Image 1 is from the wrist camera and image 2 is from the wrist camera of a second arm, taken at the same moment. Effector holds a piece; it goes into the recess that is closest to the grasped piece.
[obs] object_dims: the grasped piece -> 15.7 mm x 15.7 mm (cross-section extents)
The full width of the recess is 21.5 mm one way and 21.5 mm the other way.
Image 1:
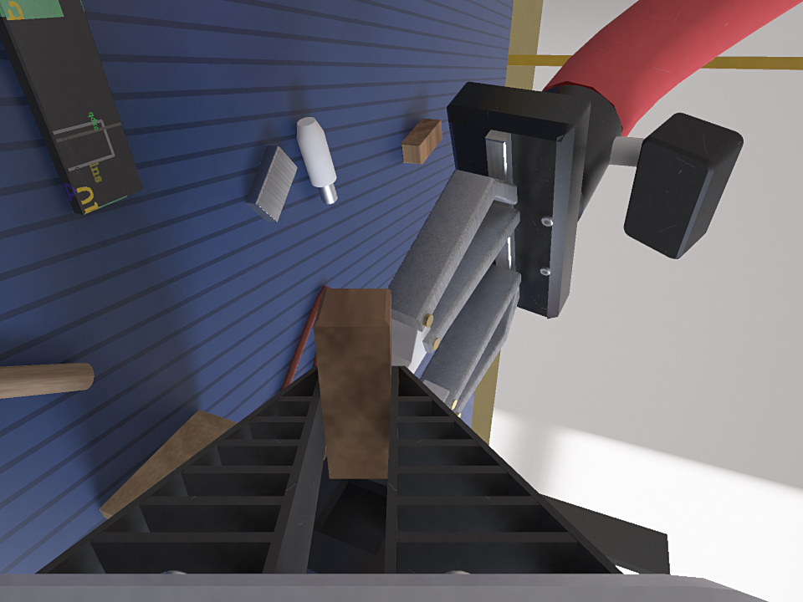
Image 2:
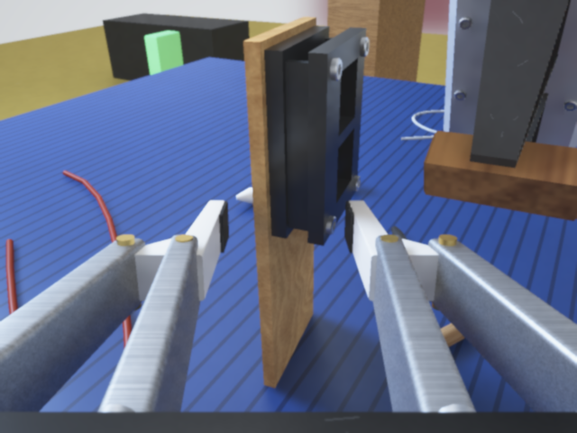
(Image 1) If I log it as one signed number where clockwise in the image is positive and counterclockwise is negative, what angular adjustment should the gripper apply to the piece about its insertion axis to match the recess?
23°
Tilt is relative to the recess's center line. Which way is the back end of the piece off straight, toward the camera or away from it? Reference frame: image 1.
Away from the camera, by 4°.
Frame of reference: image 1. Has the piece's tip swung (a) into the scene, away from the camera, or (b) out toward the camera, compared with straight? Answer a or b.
b
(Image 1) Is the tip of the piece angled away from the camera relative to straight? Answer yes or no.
no
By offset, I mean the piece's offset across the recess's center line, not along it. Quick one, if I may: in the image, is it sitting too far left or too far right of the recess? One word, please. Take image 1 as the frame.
right
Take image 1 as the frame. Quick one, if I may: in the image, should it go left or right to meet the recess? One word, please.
left
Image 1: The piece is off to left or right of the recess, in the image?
Right
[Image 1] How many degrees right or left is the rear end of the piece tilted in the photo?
4° right.
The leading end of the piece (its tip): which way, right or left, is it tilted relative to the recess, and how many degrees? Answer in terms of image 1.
Left, 4°
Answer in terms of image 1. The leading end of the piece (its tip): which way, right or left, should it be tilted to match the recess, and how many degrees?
Right, 4°
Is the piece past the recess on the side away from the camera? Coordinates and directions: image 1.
No
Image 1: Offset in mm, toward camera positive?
3.8 mm
